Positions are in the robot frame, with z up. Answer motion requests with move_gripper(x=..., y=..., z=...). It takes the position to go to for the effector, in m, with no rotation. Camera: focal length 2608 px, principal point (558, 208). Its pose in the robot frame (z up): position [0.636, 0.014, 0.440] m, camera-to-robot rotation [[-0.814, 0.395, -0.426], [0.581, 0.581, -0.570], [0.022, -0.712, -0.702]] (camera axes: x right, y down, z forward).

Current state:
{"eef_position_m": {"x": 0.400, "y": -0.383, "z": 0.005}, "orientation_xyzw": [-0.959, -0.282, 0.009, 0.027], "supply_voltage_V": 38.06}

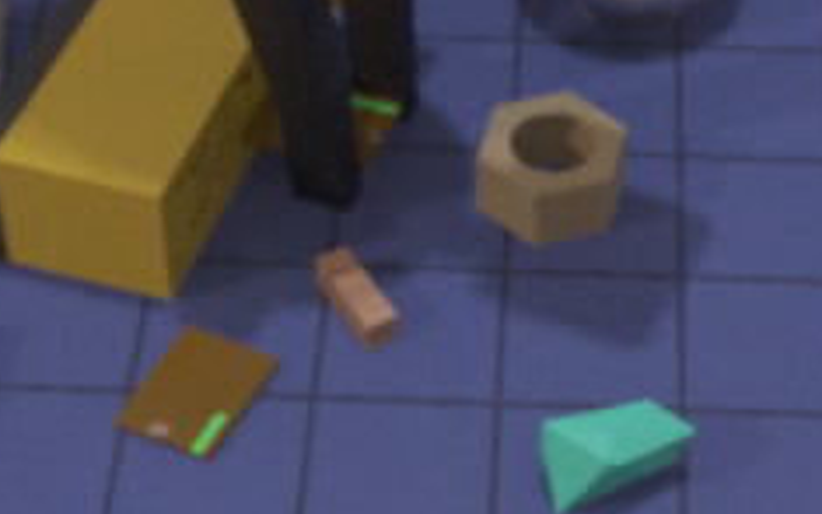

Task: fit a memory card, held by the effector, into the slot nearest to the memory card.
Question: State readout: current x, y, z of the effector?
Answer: {"x": 0.400, "y": -0.383, "z": 0.005}
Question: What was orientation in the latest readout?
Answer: [-0.959, -0.282, 0.009, 0.027]
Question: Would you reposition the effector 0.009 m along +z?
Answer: move_gripper(x=0.400, y=-0.383, z=0.014)
